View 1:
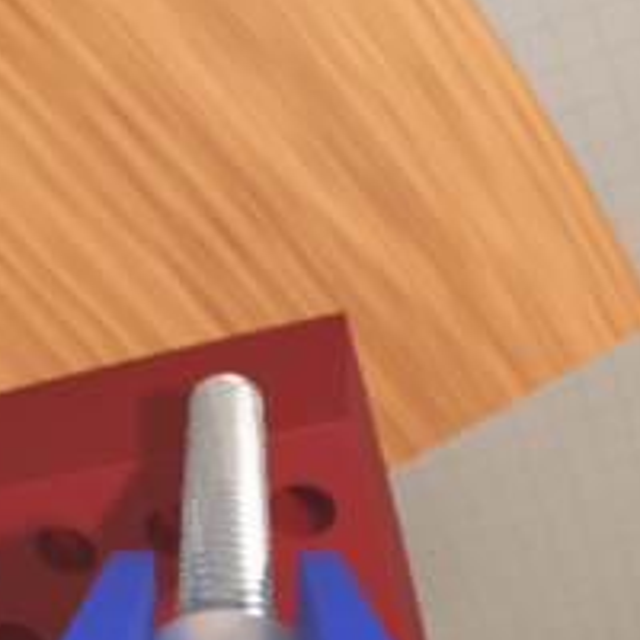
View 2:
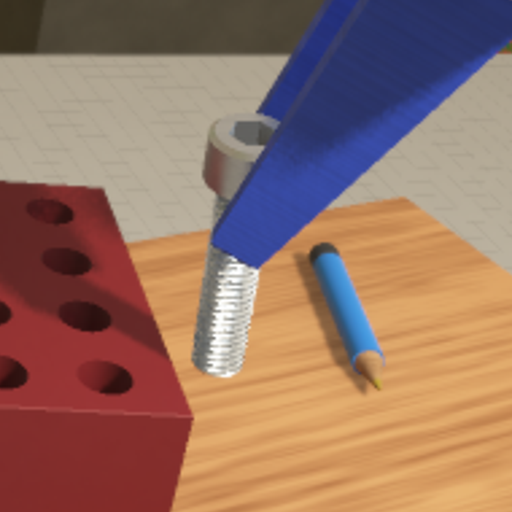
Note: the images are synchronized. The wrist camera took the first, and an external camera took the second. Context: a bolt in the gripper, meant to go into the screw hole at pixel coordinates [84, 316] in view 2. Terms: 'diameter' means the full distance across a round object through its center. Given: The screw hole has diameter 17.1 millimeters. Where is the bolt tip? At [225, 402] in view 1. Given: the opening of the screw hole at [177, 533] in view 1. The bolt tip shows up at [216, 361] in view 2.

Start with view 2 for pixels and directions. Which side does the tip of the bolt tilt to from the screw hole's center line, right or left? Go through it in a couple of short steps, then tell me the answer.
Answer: Tip at [216, 361]
50 mm back along its center line: [238, 226]
If it were straight, that would be at [251, 219]
The difference has a component of 11.8 px left
At about 3.55 px/mm, that's 11.8 / 3.55 = 3.3 mm
Its back end leans asin(3.3 / 50) = 4° that way, so its tip points right
Answer: right
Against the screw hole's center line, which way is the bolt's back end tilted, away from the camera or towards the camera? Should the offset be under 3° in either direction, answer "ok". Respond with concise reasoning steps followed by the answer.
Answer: Tip at [216, 361]
50 mm back along its center line: [238, 226]
If it were straight, that would be at [251, 219]
The difference has a component of 8.8 px towards the camera
At about 1.64 px/mm, that's 8.8 / 1.64 = 5.4 mm
Its back end leans asin(5.4 / 50) = 6° that way, so its tip points away from the camera
Answer: towards
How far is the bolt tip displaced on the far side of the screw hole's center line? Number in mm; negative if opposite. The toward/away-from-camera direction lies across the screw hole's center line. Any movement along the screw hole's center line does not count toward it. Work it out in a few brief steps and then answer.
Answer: View 2: tip at [216, 361], screw hole at [84, 316]
View 1: tip at [225, 402], screw hole at [177, 533]
Let g be the gap along the axis, d the offset away from view 2's camera, and s the offset to the right in view 2
s ≈ 41.7 mm
In view 2 it looks -4.6 mm out along the axis: 0.85 g + 0.53 d - 0.02 s = -4.6
In view 1 it looks 3.9 mm across the axis (right is positive): -0.99 d - 0.17 s = 3.9
Solving: g = 2.5 mm, d = -11.1 mm
Answer: -11.1
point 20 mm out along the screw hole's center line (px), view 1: [164, 590]
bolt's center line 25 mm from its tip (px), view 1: [225, 481]
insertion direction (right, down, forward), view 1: [0.08, -0.59, 0.81]
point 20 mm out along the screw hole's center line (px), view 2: [96, 262]
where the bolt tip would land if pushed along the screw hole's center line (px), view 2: [214, 369]
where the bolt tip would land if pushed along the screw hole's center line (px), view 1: [227, 396]
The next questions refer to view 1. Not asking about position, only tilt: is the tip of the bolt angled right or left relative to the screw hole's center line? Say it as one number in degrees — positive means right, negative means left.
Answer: -7
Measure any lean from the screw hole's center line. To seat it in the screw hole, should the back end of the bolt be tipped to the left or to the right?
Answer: left
